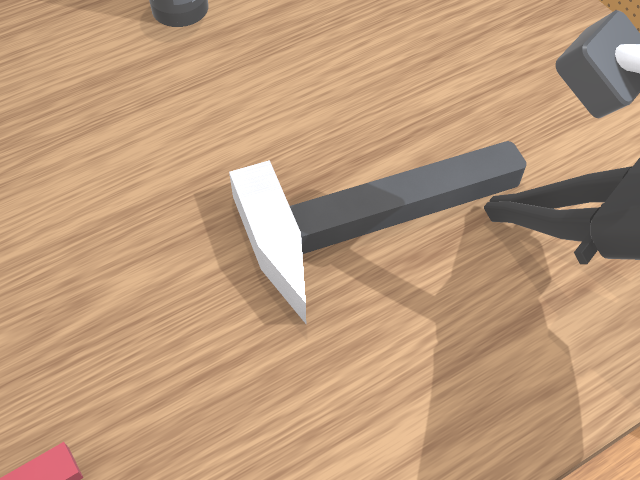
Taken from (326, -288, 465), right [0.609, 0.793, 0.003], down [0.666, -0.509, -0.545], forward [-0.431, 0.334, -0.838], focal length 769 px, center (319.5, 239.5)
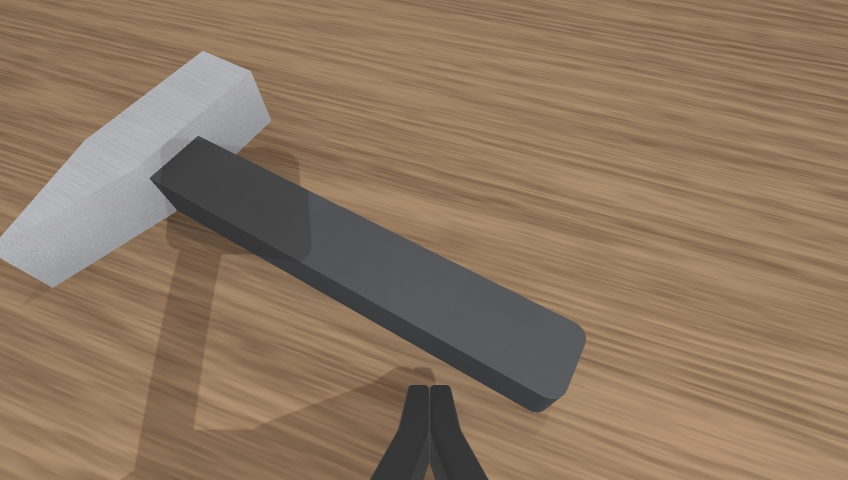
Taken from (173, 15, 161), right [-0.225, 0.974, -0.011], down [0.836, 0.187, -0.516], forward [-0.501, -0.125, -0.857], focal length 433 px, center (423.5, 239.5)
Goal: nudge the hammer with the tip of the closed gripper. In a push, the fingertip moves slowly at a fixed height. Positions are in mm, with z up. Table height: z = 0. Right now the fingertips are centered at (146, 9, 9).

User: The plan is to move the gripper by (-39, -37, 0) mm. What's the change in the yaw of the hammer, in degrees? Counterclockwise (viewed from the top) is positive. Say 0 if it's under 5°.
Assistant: 8

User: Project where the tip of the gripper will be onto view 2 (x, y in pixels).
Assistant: (359, 278)

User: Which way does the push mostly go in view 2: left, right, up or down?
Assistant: up

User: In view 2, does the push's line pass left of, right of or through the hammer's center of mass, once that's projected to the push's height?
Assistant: Right of it
